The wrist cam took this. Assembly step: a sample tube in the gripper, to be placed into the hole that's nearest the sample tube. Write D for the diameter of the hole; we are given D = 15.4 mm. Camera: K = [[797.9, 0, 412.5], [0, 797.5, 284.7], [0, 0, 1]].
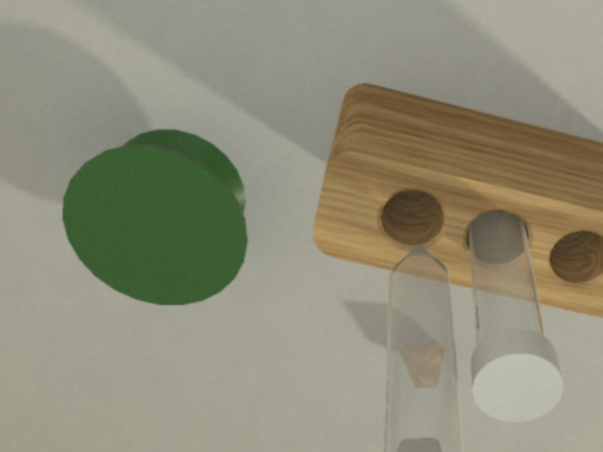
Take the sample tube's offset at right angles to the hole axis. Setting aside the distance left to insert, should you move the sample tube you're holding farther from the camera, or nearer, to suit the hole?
Nearer
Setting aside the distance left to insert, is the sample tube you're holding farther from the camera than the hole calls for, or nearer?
Farther
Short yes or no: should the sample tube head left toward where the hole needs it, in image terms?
Yes
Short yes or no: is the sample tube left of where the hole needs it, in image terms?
No
